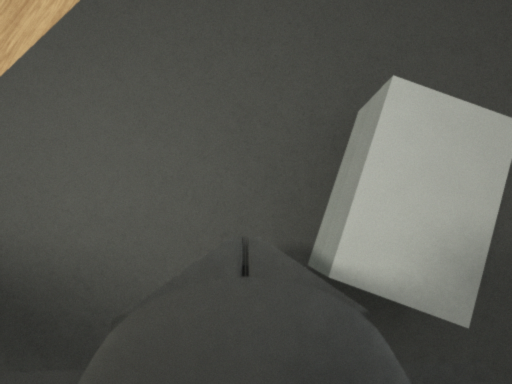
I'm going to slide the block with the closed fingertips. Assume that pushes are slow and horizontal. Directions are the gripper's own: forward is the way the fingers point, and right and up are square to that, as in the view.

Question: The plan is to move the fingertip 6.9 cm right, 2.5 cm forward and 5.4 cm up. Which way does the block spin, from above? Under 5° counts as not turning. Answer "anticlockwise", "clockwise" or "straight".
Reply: clockwise

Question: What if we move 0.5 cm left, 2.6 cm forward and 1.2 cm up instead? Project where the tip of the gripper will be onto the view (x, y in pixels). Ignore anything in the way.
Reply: (234, 195)

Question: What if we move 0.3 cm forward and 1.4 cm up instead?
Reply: (245, 209)

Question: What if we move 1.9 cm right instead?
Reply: (290, 241)

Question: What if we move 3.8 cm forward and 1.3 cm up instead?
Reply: (245, 187)

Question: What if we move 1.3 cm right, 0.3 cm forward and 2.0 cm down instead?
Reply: (273, 278)
